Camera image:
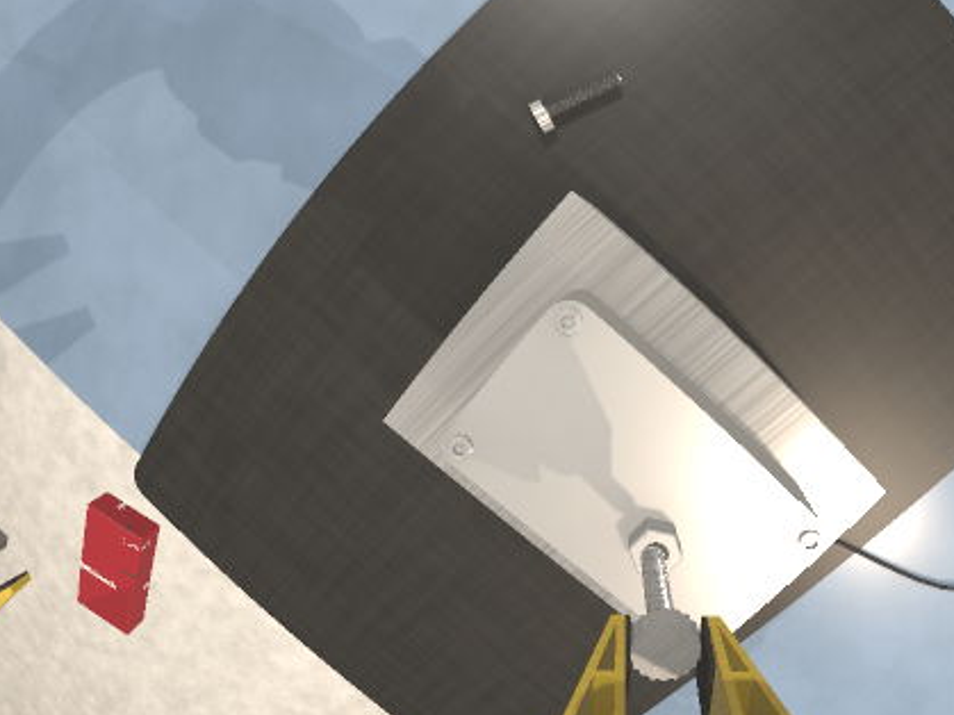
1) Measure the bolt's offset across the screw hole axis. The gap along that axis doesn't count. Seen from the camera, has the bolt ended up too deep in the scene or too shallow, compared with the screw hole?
Too shallow
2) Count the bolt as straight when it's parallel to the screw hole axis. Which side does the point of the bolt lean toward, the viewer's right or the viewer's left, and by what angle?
The viewer's left, 3°
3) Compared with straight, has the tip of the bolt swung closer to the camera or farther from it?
closer
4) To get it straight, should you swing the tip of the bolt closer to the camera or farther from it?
farther
